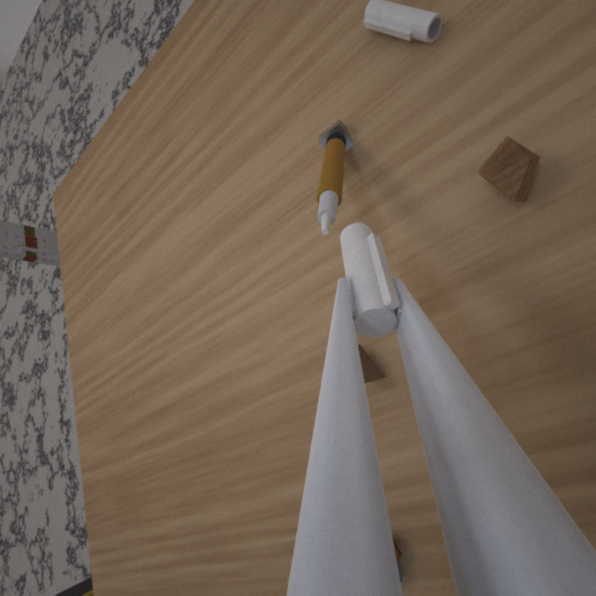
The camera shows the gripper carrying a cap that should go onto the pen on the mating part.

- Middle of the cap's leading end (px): (356, 236)
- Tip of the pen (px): (324, 232)
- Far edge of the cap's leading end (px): (354, 250)
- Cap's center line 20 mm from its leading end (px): (364, 272)
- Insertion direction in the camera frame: [0.12, -0.66, 0.74]
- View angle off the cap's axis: 34.4 deg
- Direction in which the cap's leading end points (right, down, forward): [0.00, -0.68, 0.73]
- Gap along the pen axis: 1.3 mm
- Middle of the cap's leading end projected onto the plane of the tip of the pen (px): (356, 234)
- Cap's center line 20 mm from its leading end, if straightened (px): (356, 271)
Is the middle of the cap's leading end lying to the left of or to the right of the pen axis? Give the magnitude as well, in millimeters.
11.0 mm right
